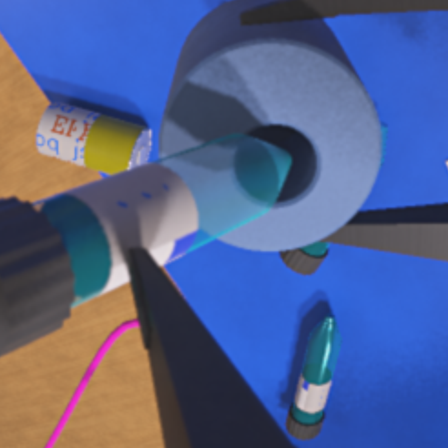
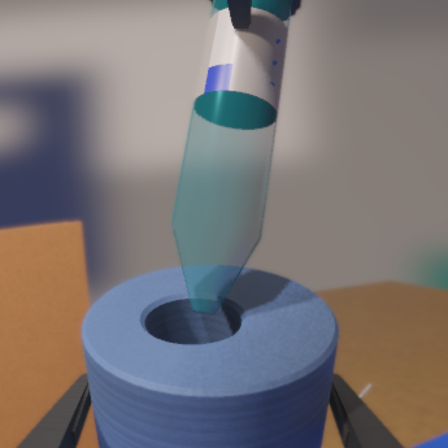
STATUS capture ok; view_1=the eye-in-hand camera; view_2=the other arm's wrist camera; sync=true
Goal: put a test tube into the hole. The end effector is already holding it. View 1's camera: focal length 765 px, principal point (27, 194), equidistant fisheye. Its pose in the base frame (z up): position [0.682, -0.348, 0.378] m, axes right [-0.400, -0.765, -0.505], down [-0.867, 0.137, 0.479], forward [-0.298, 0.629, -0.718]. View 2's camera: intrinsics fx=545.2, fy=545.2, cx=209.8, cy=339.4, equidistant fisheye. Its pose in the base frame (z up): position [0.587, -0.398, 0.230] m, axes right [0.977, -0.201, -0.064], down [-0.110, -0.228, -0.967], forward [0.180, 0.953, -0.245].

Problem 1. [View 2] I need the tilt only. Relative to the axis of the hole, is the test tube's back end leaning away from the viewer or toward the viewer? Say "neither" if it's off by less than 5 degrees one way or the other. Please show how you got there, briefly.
If it were straight, the test tube would be seen about 61° from end-on
It's seen about 95° from end-on
Its back end leans 95 - 61 = 34° away from the viewer, so its leading end points toward the viewer
Answer: Away

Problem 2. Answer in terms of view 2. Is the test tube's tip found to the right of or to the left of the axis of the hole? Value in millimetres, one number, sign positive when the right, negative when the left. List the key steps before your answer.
Leading end at (203, 312), hole at (193, 316)
Gap along the axis ≈ 2.1 mm
Pushed straight in, it lands at (203, 320)
Its miss has a component of 10.5 px to the right
Scale that way ≈ 4.4 px/mm
Offset = 10.5 / 4.4 = 2.4 mm
Answer: 2.4

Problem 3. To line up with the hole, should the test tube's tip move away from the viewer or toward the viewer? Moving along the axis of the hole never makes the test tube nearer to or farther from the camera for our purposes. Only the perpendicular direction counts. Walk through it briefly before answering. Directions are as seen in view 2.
View 2: leading end at (203, 312), hole at (193, 316)
View 1: leading end at (282, 159), hole at (275, 165)
Let g be the gap along the axis, d the offset away from view 2's camera, and s the offset to the right in view 2
s ≈ 2.4 mm
In view 2 it looks 0.8 mm out along the axis: 0.87 g + 0.48 d - 0.01 s = 0.8
In view 1 it looks 2.0 mm across the axis (right is positive): -1.0 d = 2.0
Solving: g = 2.1 mm, d = -2.0 mm
Answer: Away
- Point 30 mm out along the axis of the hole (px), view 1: (281, 216)
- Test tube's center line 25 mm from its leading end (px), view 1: (227, 182)
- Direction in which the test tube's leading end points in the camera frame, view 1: [0.76, -0.25, 0.60]
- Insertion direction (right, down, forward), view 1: [0.25, -0.42, 0.87]
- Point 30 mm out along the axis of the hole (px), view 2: (191, 189)
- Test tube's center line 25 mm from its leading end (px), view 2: (220, 206)
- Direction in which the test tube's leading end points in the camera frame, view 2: [-0.15, 0.99, -0.04]
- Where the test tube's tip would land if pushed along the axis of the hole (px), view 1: (282, 156)

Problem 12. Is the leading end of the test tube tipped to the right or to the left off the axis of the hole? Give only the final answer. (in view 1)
Right
